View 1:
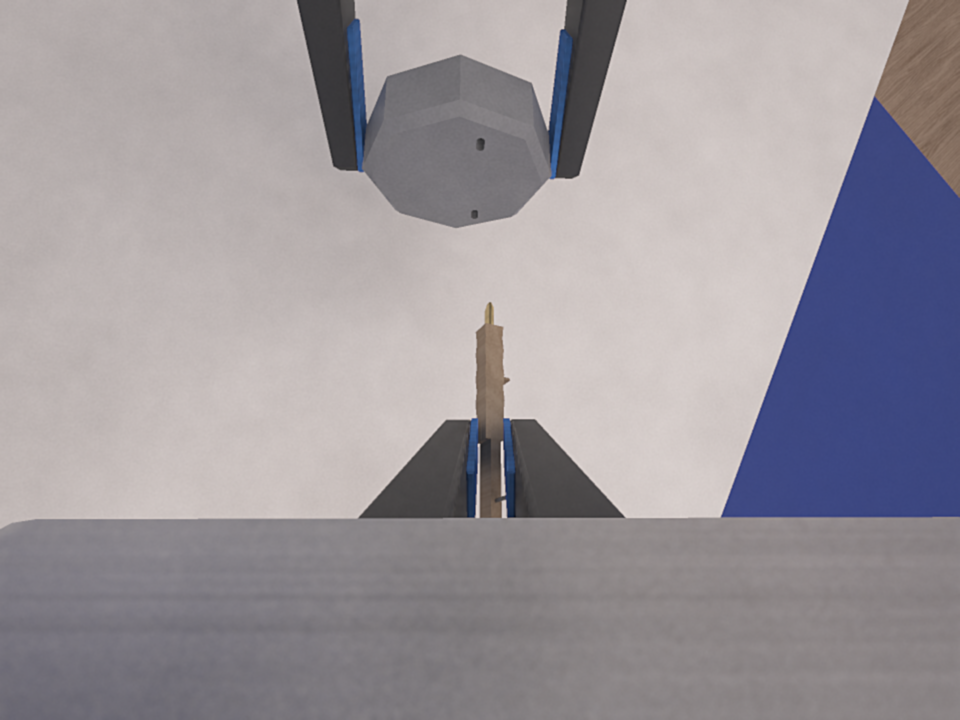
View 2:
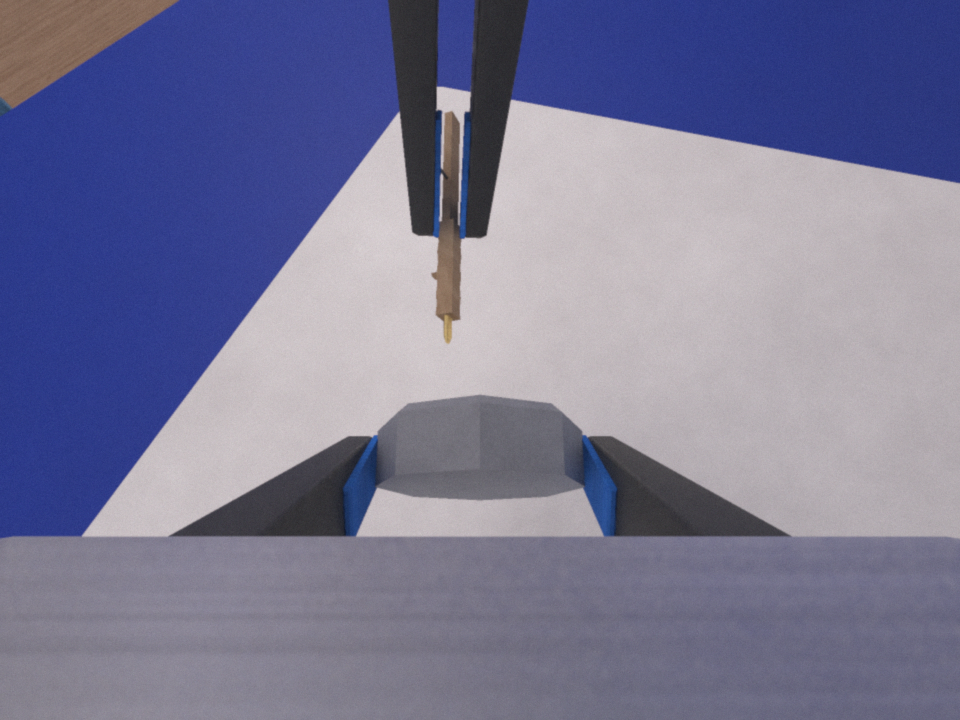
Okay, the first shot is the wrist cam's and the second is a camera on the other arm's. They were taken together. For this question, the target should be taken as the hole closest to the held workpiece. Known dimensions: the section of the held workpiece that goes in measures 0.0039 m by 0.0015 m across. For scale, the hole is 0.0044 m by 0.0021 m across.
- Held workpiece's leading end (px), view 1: (489, 303)
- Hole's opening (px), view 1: (474, 214)
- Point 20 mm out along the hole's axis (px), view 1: (474, 275)
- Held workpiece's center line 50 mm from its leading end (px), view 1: (490, 487)
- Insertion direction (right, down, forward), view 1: [0.00, -0.93, 0.36]
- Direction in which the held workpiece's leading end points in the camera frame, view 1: [0.00, -0.92, 0.39]
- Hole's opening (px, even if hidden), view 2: (460, 435)
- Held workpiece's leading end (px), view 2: (447, 342)
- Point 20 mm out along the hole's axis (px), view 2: (461, 365)
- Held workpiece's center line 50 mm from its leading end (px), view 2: (450, 193)
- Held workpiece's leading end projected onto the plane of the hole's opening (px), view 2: (445, 436)
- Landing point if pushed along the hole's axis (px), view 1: (488, 218)
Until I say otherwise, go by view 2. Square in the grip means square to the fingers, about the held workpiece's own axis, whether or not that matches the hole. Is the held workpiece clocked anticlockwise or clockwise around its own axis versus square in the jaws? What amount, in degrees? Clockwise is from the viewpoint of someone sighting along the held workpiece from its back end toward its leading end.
Unclear from this view: somewhere between 41° clockwise and 11° clockwise. I'd look again from closer, or from another side.
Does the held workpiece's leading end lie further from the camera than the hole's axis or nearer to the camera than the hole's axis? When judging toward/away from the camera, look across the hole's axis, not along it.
Further
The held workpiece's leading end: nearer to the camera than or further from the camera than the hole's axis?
Further
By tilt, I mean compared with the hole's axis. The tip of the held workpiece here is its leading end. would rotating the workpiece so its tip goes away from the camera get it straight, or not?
no
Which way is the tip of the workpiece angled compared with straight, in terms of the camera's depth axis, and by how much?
Away from the camera, 2°
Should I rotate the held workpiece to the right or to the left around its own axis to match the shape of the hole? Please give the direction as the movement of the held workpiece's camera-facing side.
Right
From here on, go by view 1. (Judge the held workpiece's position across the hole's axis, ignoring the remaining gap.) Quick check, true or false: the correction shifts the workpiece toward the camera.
True
